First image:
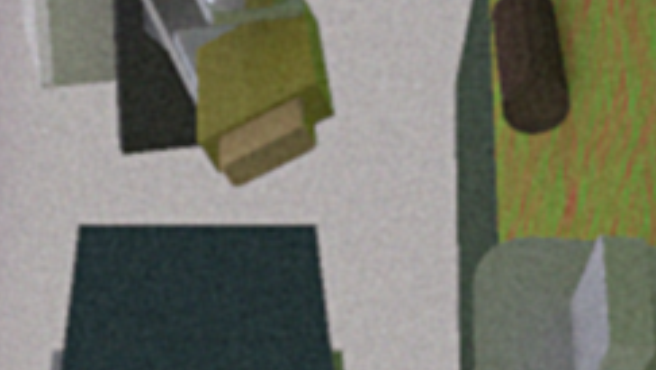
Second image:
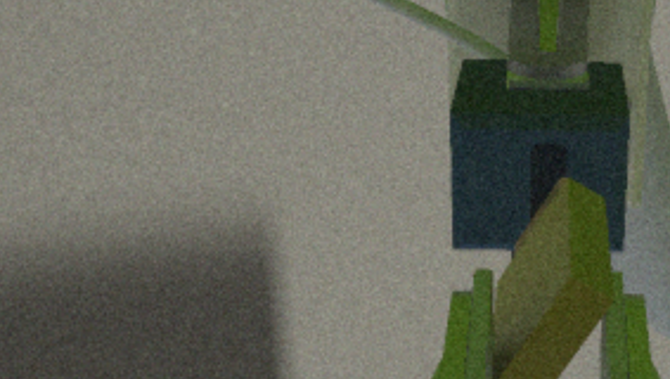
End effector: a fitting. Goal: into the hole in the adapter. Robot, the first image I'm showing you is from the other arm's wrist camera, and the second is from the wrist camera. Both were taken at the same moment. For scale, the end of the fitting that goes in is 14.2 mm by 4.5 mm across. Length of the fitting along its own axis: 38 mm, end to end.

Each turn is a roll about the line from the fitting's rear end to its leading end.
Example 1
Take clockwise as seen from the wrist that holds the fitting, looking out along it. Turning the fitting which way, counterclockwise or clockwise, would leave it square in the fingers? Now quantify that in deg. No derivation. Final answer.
31° counterclockwise

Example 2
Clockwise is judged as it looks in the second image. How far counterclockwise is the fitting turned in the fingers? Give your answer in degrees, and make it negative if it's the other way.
-31
